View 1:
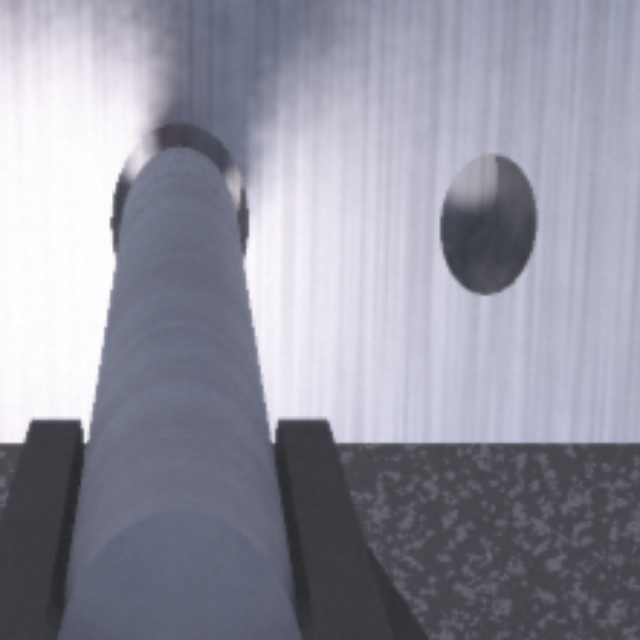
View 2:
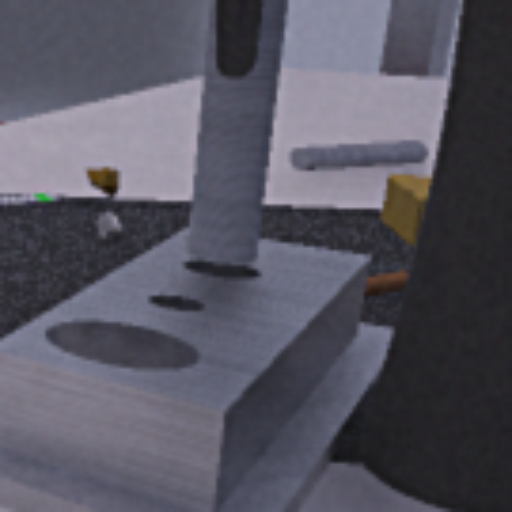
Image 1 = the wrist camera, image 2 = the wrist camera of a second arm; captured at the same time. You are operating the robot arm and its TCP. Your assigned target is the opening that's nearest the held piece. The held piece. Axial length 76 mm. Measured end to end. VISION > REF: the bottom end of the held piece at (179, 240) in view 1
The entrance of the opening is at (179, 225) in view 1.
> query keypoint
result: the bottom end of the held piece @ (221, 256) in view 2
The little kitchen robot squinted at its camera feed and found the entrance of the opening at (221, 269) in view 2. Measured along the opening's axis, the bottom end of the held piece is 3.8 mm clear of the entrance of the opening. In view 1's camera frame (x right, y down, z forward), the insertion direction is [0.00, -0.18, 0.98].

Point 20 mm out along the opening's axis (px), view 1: (179, 286)
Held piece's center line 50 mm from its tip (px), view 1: (179, 458)
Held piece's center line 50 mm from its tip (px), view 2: (239, 84)
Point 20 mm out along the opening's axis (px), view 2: (228, 203)
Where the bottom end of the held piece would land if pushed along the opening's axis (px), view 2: (219, 268)
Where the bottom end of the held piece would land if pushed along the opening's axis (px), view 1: (179, 229)

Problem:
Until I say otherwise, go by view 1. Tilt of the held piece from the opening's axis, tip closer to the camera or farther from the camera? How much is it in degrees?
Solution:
0°

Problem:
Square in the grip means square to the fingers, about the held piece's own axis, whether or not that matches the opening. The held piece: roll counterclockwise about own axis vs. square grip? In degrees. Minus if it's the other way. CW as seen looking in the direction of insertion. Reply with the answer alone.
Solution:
0
